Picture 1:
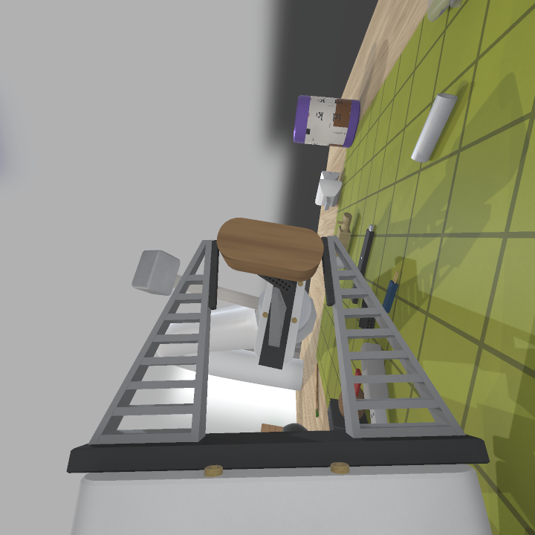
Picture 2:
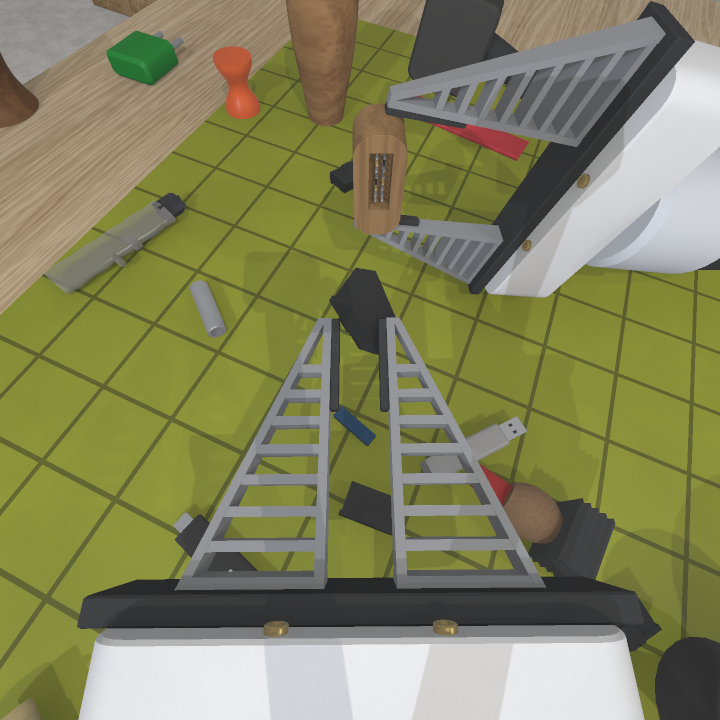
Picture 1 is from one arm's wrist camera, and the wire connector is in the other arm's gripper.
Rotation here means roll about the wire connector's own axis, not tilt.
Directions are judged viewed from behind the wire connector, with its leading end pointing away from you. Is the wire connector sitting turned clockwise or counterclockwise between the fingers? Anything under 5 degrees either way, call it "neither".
counterclockwise
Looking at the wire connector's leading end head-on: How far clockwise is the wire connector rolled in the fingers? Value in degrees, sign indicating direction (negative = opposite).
24
